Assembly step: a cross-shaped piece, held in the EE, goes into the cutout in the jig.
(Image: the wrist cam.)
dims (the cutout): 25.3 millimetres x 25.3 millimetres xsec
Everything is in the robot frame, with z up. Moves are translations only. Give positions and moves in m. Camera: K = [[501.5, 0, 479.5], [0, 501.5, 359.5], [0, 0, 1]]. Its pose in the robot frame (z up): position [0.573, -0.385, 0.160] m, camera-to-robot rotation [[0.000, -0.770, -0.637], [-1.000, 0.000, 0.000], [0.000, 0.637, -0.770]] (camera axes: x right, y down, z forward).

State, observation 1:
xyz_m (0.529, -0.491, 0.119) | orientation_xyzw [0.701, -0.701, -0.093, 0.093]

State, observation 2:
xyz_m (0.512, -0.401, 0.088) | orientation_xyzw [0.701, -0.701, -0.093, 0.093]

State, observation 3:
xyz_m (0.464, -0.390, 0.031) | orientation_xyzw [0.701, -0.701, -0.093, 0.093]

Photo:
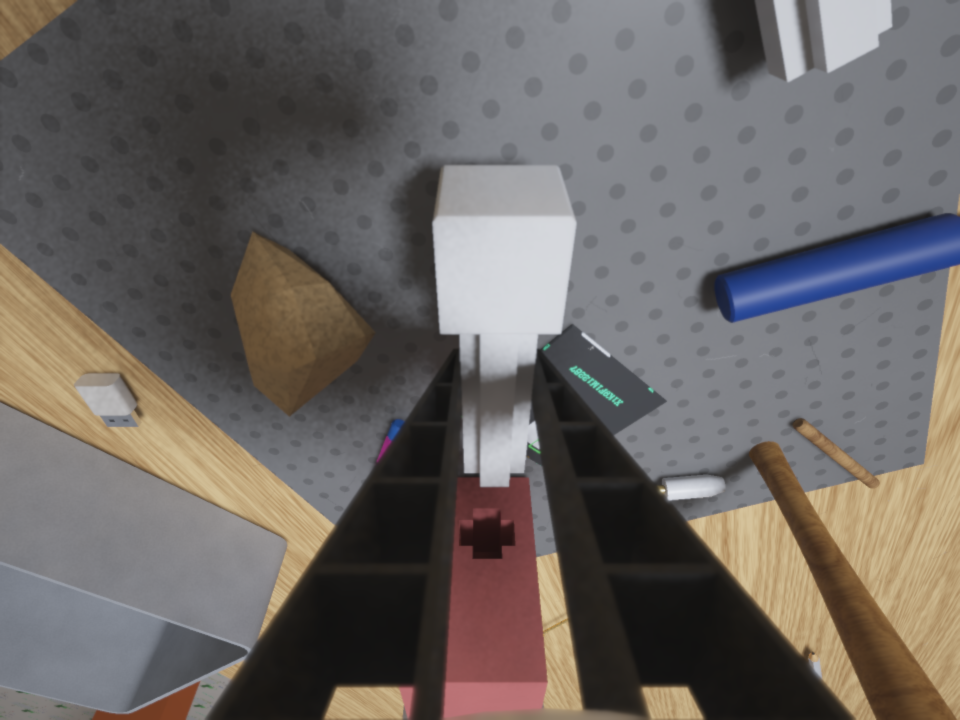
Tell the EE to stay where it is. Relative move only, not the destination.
(0.000, 0.000, 0.000)
